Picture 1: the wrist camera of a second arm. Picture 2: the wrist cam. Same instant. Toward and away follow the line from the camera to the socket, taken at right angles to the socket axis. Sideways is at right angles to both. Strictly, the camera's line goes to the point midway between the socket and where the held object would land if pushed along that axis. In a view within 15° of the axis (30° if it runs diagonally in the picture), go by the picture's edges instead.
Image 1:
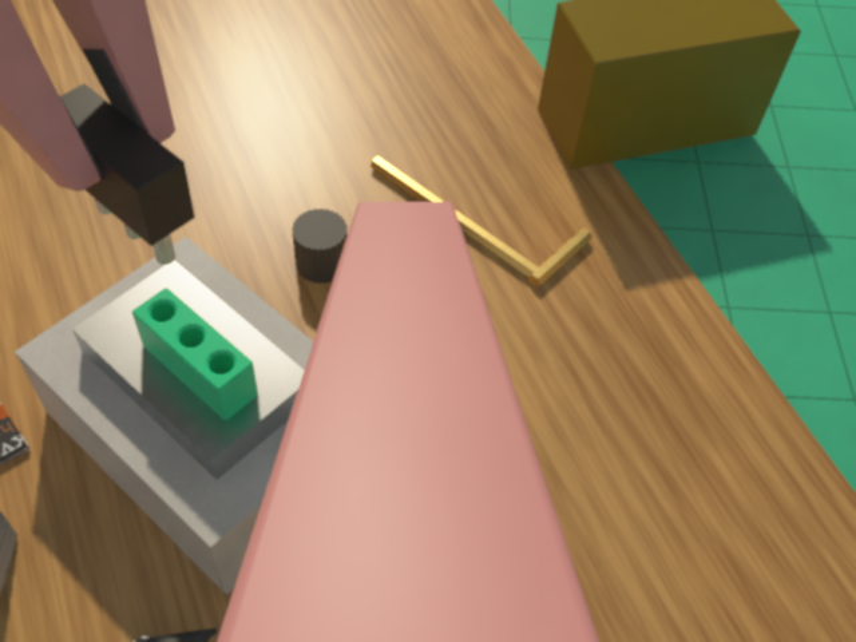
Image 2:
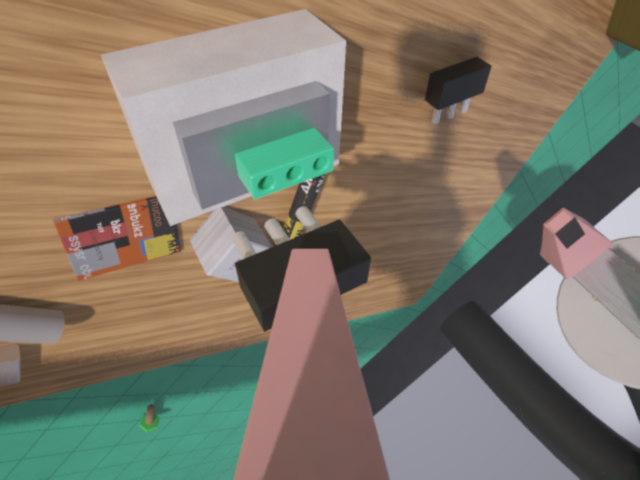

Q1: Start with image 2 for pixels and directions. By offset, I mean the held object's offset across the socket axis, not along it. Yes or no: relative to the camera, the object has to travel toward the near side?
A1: No
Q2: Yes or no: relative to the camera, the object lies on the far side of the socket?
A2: No
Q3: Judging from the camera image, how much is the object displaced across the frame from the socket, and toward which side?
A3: 18 mm toward the left
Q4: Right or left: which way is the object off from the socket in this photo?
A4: It's off to the left.
